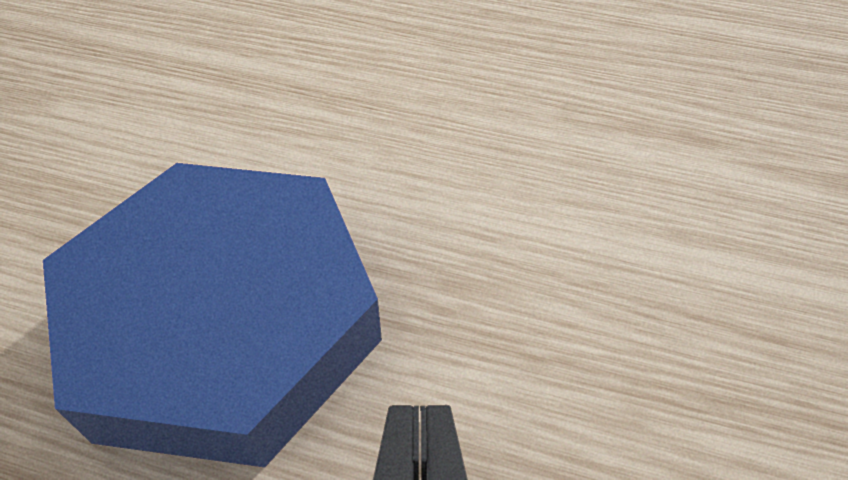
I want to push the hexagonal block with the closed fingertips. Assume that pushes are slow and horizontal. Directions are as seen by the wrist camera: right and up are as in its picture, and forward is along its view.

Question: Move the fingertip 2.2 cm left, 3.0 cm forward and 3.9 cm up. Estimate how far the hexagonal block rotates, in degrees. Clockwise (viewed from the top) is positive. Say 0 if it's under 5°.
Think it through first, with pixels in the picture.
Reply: The push goes from (419, 427) to (327, 222).
In the picture, it goes mostly up.
The center of mass is at (216, 301). Projected to the push's height, it's at (214, 296).
The push's line passes right of the center of mass.
Pushing up, right of the center of mass, turns it counterclockwise.
Answer: -39
